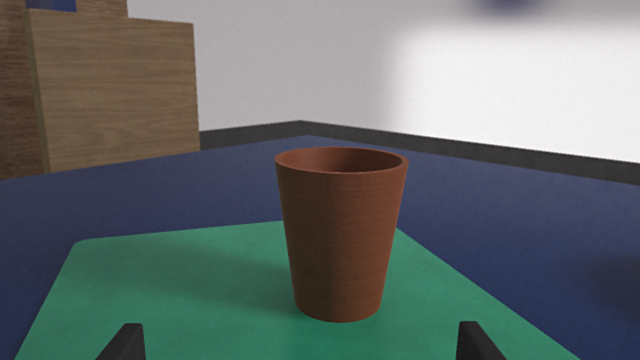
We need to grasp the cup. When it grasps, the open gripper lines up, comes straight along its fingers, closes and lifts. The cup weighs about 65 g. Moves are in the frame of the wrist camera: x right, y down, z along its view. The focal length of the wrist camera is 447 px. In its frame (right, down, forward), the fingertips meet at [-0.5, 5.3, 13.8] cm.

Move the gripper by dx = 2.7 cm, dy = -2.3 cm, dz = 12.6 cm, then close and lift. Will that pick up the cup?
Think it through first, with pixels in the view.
Open fingertips: [275, 230] and [437, 230]
Their height above the table: 4.8 cm
Way in: clear.
The fingers overlap it by 2.8 cm from their tips.
Width at the pads: 6.6 cm
Once gripped, the pads press on it about 10° from head-on.
Weight: about 65 g
Center of mass: [339, 235]
The pads can hold that.
Answer: Yes.
